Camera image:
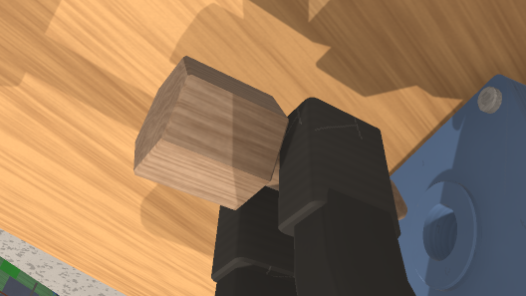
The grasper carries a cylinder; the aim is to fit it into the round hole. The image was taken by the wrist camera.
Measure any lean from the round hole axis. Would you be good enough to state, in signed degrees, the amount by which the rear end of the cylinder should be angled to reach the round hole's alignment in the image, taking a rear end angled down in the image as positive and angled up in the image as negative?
+3°

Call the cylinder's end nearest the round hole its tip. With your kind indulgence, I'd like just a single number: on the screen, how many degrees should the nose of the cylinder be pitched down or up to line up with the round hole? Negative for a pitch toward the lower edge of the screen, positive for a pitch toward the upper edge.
+3°

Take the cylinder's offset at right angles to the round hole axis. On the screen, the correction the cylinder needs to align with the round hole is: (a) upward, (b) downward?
(b) downward

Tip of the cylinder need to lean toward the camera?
Yes

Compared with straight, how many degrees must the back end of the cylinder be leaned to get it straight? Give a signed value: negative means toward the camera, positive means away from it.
+10°

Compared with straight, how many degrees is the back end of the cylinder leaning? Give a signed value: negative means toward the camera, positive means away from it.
-10°

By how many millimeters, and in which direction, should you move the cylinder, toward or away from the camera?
1.5 mm toward the camera

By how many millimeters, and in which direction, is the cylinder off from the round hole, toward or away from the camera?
1.5 mm away from the camera

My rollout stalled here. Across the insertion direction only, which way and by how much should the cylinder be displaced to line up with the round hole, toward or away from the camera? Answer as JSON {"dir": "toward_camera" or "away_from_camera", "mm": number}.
{"dir": "toward_camera", "mm": 1.5}
